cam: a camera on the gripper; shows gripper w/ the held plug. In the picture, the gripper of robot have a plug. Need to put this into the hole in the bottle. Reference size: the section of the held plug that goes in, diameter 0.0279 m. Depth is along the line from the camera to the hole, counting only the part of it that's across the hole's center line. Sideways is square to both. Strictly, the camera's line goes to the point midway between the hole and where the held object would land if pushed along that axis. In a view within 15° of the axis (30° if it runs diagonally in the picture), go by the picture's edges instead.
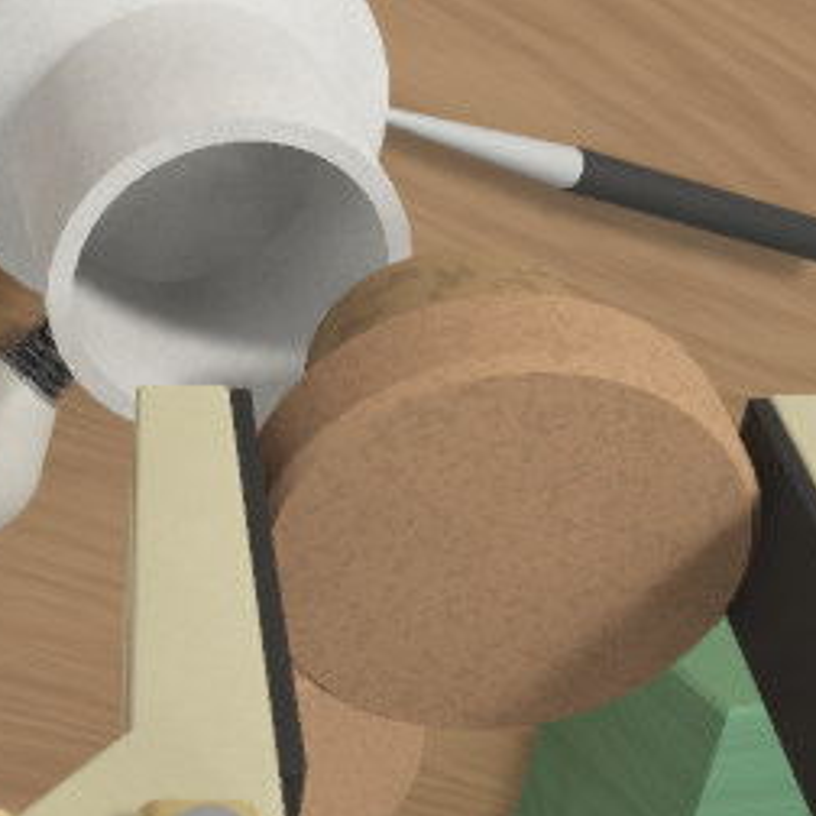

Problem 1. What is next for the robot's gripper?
Tilt the plug's back end 8 deg to the right, pivoting on its leading end. Move the plug 13.8 mm to the left and 12.8 mm nearer to the camera. Then guide it straight in.
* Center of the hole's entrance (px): [231, 284]
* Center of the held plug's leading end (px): [446, 367]
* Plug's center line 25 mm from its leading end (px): [504, 562]
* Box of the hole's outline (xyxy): [72, 141, 388, 416]
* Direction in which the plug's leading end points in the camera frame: [0.00, -0.57, 0.82]
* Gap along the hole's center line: 7.4 mm
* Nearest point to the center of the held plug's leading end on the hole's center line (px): [249, 329]
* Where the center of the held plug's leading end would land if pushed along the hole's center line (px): [421, 322]
